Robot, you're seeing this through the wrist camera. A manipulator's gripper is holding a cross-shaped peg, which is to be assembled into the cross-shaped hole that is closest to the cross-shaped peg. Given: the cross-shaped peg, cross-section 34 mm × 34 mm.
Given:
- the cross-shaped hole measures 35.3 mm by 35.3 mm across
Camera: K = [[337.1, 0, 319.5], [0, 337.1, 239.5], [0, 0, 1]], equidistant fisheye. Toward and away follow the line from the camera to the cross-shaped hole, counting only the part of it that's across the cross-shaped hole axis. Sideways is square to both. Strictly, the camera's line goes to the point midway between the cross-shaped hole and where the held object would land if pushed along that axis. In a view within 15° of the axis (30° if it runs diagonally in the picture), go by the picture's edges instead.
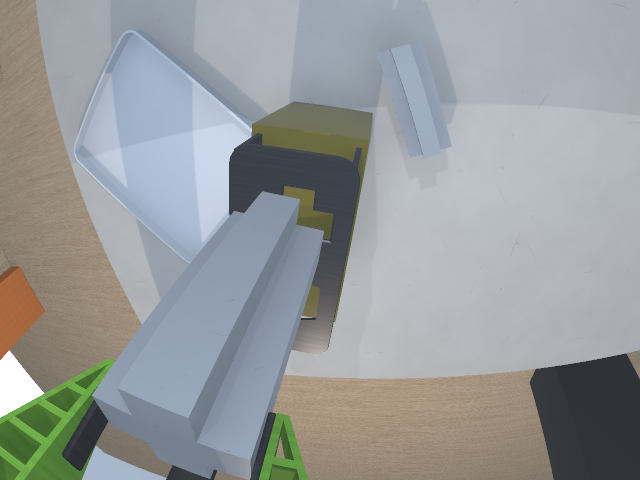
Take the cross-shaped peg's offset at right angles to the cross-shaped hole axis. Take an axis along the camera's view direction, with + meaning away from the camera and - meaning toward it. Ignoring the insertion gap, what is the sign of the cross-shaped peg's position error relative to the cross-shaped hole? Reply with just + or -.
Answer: -

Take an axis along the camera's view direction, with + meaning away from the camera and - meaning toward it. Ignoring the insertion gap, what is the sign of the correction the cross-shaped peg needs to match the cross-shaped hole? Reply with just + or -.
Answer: +

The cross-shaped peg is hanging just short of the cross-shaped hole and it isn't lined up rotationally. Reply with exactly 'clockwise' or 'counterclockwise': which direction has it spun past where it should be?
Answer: clockwise

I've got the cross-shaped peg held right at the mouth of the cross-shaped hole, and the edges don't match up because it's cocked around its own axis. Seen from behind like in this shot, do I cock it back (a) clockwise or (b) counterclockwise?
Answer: b

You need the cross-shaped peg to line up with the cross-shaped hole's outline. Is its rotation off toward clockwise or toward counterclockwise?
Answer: It's off toward clockwise.
